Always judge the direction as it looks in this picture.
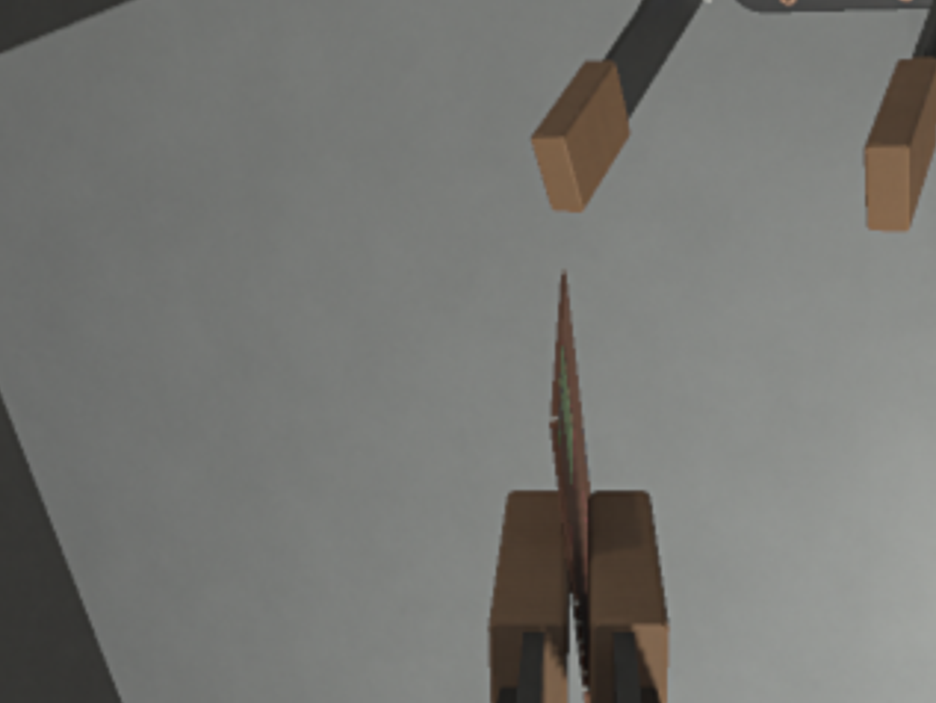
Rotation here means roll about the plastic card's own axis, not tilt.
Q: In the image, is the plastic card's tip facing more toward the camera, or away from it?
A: away
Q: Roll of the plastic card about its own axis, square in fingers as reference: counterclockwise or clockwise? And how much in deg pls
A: counterclockwise, 6°
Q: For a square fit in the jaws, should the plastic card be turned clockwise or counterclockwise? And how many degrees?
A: clockwise, 6°
